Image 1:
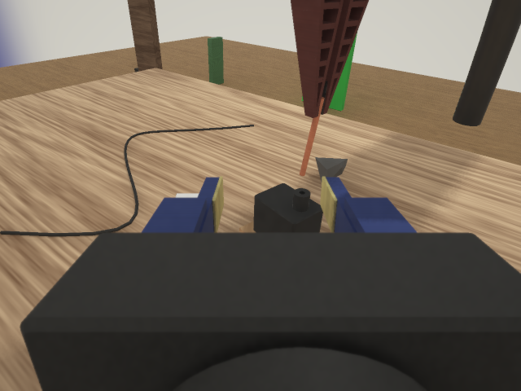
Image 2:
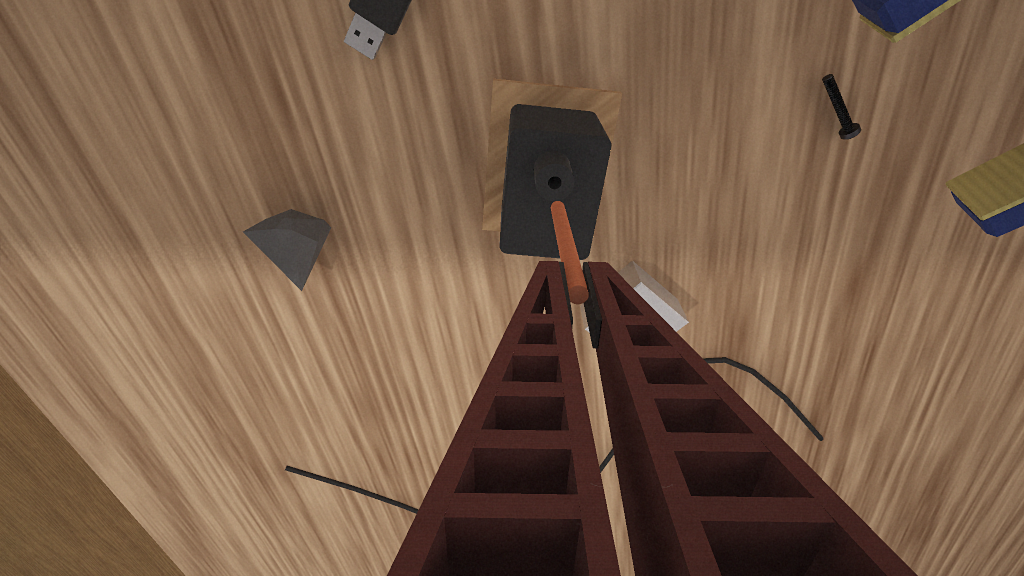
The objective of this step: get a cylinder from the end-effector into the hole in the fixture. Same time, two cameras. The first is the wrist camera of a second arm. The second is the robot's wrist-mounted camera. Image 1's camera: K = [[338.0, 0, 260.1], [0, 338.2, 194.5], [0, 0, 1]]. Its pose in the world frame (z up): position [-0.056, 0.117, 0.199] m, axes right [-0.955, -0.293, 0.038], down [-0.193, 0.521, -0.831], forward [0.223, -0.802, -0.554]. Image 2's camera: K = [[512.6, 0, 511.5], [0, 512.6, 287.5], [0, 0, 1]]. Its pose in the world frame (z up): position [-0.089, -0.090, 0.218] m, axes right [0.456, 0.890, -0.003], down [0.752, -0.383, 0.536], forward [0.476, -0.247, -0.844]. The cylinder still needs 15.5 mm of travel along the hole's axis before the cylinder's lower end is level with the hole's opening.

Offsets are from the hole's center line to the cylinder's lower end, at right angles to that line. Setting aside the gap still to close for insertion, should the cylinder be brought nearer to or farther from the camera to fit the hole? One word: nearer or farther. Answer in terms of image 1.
nearer

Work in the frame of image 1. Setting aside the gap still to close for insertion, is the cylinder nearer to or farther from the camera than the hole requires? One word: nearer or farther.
farther

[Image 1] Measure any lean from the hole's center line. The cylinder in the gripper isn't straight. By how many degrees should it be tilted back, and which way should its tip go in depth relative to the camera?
3°, tip toward the camera

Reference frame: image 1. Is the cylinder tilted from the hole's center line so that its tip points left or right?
left
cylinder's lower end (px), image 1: (302,174)
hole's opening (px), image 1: (302,192)
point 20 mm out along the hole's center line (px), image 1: (305,170)
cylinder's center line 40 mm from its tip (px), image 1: (313,127)
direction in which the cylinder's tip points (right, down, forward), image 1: [-0.13, 0.78, 0.61]
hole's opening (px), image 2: (554,182)
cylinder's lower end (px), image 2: (557,207)
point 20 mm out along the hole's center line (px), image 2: (559,206)
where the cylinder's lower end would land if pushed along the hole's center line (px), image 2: (554,189)
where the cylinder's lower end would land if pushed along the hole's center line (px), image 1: (300,191)
